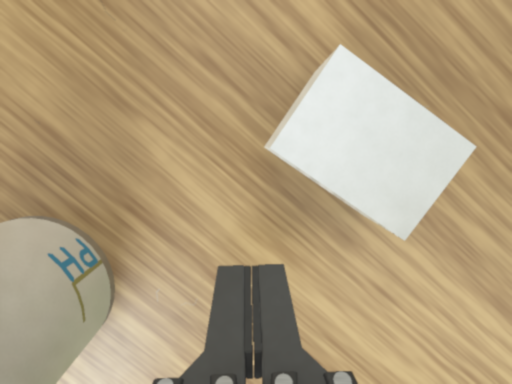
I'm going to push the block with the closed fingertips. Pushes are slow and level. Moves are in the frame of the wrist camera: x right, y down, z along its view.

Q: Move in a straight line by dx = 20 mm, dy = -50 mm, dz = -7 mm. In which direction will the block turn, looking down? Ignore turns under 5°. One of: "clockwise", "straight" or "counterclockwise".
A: clockwise

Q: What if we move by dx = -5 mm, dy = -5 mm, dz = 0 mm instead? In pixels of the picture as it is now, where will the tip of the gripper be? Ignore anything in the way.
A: (237, 265)
